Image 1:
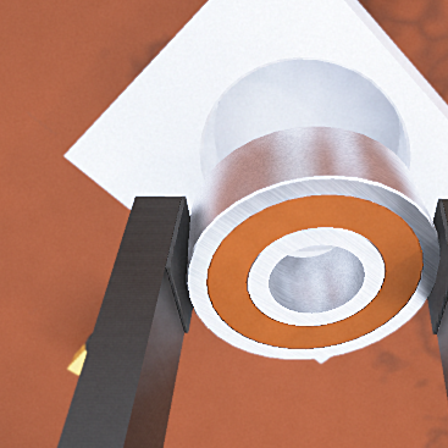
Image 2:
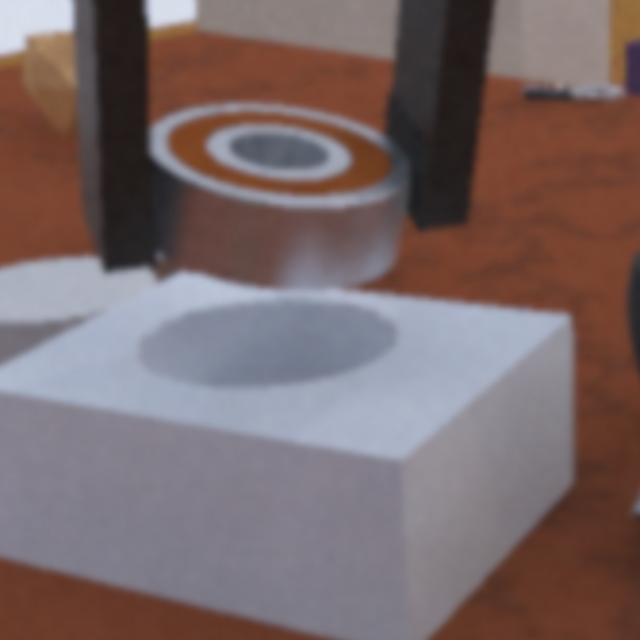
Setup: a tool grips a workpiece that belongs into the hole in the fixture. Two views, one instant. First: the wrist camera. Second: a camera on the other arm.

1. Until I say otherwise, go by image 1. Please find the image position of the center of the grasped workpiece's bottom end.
(307, 225)
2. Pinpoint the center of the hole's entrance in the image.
(305, 162)
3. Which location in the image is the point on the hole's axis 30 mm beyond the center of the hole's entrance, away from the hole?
(300, 230)
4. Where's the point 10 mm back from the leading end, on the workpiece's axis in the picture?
(313, 261)
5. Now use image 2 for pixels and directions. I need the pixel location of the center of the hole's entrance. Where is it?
(264, 339)
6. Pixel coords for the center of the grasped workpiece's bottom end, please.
(268, 232)
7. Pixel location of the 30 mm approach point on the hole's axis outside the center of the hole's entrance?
(252, 174)
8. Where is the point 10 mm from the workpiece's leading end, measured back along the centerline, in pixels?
(275, 178)
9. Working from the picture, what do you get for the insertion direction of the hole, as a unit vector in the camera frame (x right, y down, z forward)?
[0.09, 0.94, 0.33]
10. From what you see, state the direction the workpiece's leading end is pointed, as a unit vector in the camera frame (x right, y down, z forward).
[-0.09, 0.88, 0.47]
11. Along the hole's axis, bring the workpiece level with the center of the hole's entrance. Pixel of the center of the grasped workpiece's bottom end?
(276, 345)
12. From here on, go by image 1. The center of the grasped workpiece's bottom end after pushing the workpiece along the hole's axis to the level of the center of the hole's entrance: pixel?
(309, 180)
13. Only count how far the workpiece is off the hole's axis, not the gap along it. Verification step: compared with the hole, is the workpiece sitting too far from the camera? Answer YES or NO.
YES
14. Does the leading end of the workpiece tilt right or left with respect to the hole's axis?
left
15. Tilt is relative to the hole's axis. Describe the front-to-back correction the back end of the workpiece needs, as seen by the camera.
Leaning toward the camera
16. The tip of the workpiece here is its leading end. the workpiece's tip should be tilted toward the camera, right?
no
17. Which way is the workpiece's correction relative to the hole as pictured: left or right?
Left
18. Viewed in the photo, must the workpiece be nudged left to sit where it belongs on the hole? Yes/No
Yes
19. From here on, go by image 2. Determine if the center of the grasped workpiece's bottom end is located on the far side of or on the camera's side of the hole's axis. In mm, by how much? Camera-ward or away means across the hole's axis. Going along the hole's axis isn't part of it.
4 mm to the camera's side
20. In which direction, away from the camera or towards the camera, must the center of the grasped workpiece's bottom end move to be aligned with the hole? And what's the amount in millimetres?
4 mm away
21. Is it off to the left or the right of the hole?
right
